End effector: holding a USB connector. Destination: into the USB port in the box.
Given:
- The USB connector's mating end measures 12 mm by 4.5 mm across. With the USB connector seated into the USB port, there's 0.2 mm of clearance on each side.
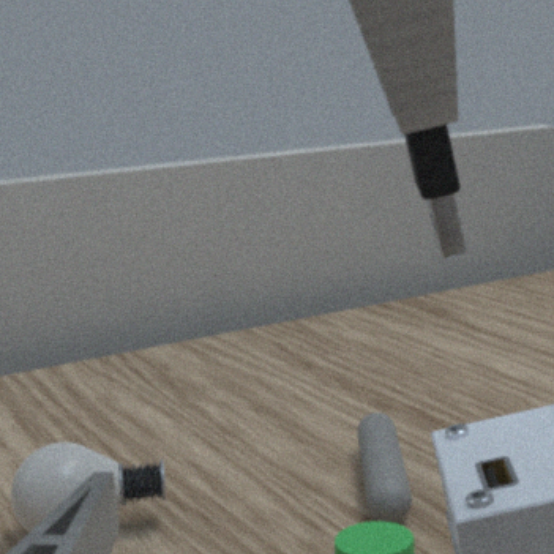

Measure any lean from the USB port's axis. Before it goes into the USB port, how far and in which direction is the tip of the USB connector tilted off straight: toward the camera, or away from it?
7° away from the camera
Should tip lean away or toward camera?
toward
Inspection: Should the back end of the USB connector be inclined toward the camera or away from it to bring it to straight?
The back end should be inclined 7° away from the camera.
